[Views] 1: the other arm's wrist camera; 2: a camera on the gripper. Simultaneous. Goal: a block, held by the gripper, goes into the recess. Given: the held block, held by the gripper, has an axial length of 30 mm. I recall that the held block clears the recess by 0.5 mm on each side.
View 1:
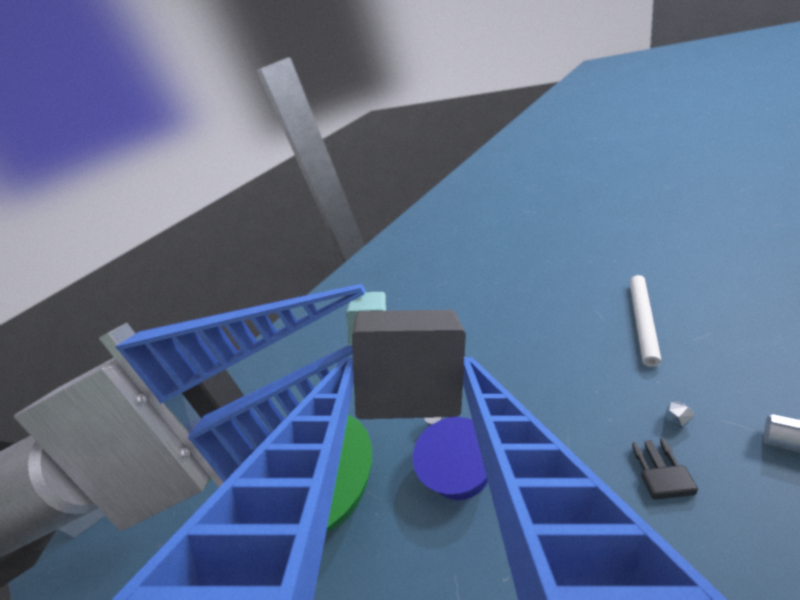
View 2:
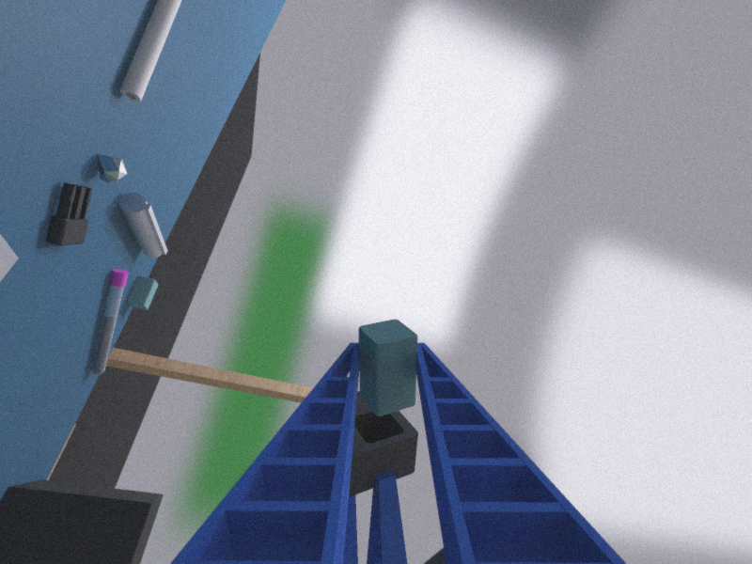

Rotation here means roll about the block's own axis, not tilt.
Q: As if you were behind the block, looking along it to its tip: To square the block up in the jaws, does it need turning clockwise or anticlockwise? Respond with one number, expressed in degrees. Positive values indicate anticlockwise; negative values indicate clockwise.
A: -26

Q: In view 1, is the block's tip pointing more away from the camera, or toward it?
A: Toward

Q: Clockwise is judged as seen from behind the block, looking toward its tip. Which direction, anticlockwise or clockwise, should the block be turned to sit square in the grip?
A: Clockwise

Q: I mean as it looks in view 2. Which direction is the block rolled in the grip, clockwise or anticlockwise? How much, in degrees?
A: 26° anticlockwise

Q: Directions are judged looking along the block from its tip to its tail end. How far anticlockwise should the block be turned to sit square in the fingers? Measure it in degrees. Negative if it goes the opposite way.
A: 26
